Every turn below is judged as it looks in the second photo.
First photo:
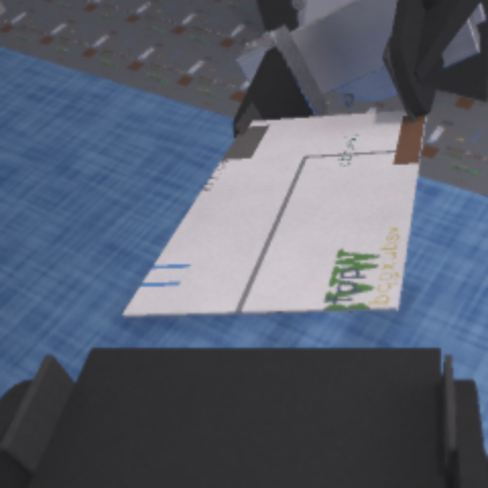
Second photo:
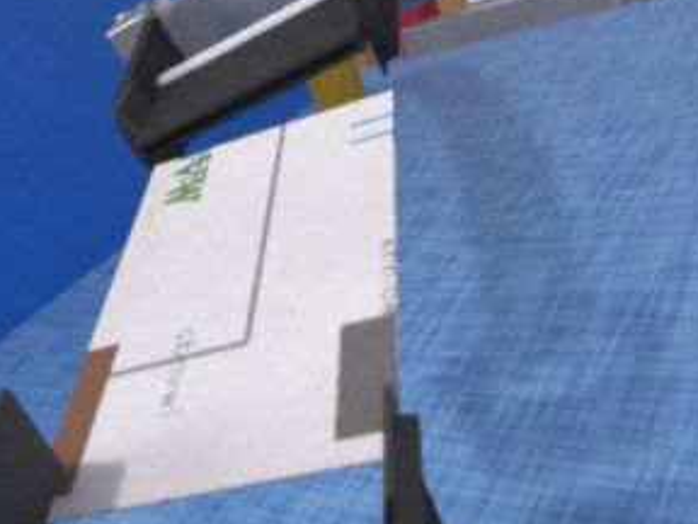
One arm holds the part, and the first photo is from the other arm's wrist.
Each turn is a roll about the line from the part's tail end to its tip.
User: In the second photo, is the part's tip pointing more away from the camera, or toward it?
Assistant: away
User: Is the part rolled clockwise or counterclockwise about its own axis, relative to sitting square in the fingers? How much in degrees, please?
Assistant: counterclockwise, 18.2 degrees
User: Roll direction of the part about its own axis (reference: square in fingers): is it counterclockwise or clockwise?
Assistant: counterclockwise
